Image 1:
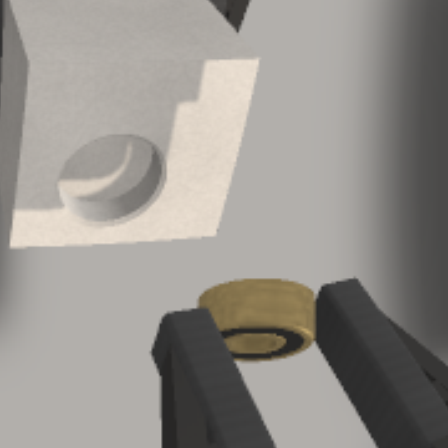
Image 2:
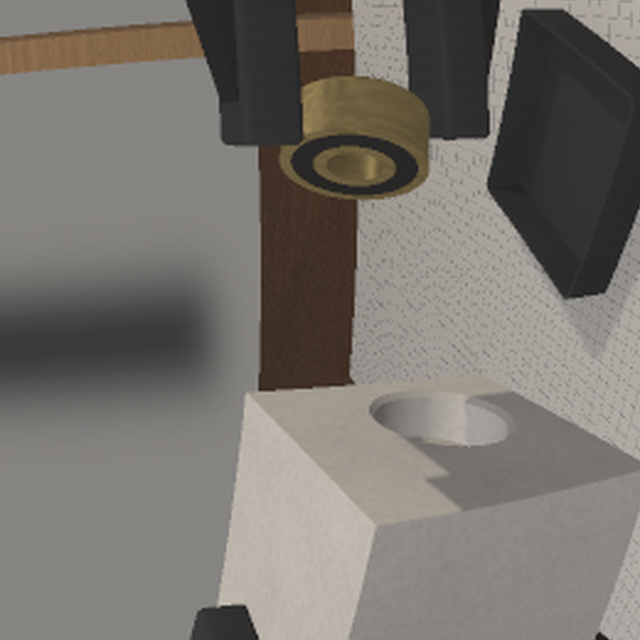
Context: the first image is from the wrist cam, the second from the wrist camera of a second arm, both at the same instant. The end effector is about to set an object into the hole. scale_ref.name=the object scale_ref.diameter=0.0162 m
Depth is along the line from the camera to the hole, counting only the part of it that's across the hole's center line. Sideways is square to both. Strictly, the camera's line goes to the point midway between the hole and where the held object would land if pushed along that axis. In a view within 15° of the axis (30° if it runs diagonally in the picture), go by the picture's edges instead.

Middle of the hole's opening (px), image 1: (111, 182)
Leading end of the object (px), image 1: (256, 301)
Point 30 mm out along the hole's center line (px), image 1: (161, 317)
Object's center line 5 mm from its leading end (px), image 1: (254, 336)
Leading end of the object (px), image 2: (354, 167)
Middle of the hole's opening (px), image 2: (442, 415)
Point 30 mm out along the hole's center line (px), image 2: (469, 153)
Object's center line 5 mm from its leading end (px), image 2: (356, 125)
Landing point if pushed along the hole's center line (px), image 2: (332, 423)
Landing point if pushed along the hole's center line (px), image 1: (196, 183)
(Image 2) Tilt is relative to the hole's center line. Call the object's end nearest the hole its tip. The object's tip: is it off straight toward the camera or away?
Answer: Toward, by 29°.
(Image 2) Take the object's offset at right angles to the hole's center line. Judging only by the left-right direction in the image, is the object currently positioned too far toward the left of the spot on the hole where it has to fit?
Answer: Yes
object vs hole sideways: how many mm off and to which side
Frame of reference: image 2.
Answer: 12.8 mm, left
